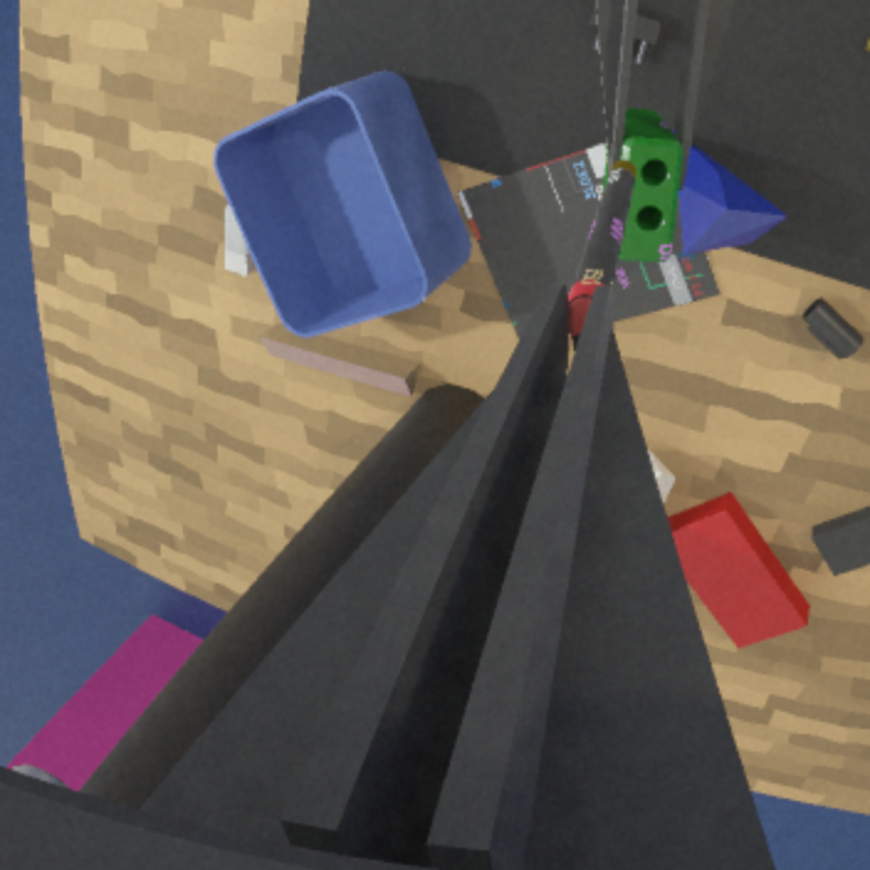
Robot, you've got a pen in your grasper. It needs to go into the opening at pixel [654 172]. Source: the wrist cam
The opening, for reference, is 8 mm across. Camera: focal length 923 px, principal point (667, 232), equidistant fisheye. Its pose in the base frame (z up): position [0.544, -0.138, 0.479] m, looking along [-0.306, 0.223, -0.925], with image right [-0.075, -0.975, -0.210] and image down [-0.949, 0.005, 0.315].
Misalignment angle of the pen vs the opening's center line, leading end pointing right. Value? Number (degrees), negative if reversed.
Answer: 9
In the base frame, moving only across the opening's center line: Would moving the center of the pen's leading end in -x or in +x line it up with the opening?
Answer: -x
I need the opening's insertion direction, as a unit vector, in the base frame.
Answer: [0.00, 0.34, -0.94]
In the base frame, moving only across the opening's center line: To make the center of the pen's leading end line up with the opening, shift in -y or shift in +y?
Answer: -y
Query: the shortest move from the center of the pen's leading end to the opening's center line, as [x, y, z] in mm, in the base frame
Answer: [-6.3, -9.7, -3.5]
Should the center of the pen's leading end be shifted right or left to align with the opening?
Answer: Right
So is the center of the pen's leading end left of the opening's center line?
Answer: Yes
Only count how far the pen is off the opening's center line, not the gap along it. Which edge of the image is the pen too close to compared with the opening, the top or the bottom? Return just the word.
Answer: top
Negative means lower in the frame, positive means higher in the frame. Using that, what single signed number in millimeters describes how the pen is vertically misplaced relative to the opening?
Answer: +5.5 mm
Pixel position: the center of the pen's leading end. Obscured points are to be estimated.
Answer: (623, 171)
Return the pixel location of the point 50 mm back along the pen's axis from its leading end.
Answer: (609, 223)
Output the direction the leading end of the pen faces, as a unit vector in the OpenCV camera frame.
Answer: [0.02, -0.29, 0.96]
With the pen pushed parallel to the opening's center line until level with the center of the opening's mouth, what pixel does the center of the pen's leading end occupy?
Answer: (617, 155)
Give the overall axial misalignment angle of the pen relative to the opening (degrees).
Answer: 9 degrees
